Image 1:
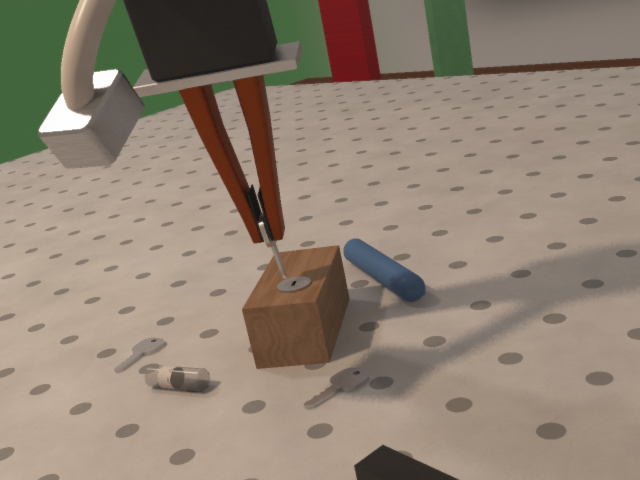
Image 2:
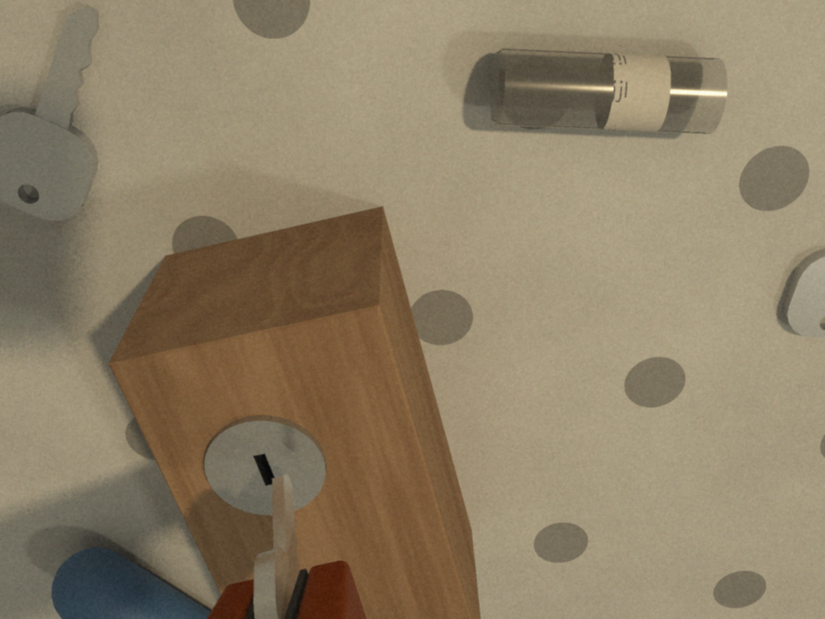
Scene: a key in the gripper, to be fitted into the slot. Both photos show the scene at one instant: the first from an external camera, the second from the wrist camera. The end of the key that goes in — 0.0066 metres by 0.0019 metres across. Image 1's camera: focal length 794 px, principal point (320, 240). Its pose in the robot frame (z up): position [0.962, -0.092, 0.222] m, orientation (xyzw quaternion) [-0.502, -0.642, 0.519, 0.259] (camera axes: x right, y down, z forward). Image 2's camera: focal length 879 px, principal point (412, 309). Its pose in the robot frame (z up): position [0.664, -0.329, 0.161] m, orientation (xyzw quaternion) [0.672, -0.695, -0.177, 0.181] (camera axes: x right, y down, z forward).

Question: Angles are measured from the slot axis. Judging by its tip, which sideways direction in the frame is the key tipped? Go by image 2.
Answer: Left
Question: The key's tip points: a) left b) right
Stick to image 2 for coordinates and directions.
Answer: a
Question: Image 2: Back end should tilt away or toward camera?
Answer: away
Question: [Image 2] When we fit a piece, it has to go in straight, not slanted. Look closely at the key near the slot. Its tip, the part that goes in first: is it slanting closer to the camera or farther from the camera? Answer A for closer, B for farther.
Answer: B
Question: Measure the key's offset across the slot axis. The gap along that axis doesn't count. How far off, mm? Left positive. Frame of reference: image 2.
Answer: -3 mm
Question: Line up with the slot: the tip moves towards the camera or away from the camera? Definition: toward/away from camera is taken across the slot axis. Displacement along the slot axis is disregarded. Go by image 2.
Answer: Away
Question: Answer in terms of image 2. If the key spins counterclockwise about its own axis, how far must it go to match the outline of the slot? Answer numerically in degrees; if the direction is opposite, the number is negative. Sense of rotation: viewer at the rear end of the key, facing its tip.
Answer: -2
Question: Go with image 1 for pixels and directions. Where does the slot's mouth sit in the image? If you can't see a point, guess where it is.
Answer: (293, 283)
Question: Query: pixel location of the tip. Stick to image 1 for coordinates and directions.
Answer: (285, 277)
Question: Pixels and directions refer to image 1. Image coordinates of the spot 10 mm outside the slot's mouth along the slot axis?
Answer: (290, 268)
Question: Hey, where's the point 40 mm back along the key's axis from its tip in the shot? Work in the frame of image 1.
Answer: (263, 217)
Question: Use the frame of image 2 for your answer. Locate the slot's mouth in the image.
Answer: (265, 469)
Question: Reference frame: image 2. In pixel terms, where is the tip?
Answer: (284, 480)
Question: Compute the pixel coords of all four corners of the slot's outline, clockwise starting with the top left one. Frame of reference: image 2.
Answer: (253, 455), (265, 453), (277, 483), (265, 485)
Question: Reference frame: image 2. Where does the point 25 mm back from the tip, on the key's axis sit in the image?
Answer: (288, 591)
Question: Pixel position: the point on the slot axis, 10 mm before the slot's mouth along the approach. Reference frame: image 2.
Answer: (257, 509)
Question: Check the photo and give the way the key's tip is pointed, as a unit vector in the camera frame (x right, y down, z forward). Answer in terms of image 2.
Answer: [-0.15, -0.47, 0.87]
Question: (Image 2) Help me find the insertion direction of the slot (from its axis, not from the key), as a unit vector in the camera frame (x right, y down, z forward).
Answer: [-0.01, -0.49, 0.87]
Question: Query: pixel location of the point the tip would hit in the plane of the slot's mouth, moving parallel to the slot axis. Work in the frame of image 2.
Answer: (287, 463)
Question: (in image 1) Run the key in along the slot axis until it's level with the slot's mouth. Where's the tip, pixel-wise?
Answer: (287, 284)
